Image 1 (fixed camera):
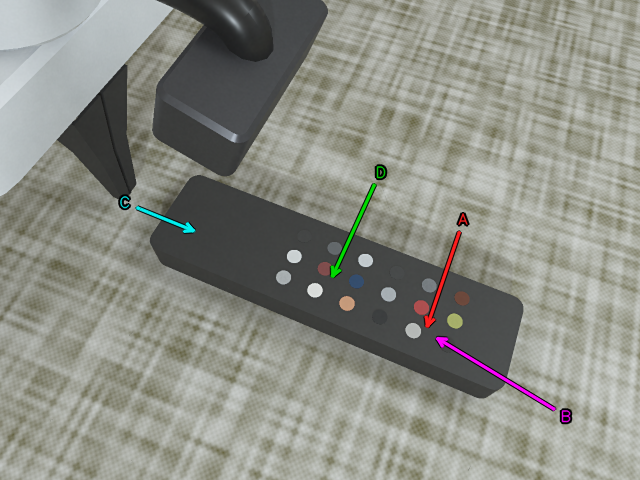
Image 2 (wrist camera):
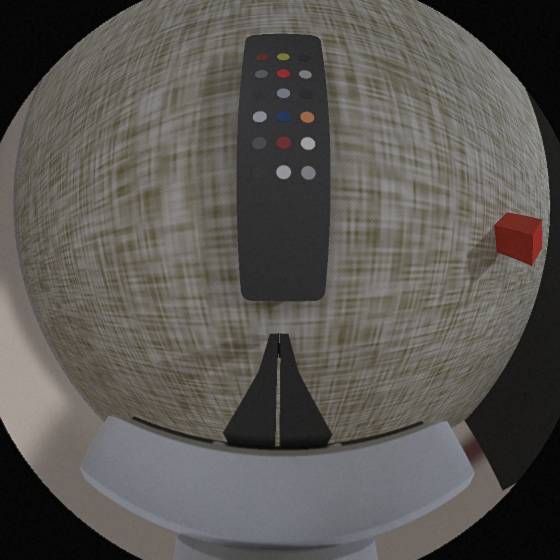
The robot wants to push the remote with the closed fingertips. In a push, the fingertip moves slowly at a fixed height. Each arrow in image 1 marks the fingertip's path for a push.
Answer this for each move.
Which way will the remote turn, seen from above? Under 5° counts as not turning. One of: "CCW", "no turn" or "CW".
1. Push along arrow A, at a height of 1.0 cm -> CW
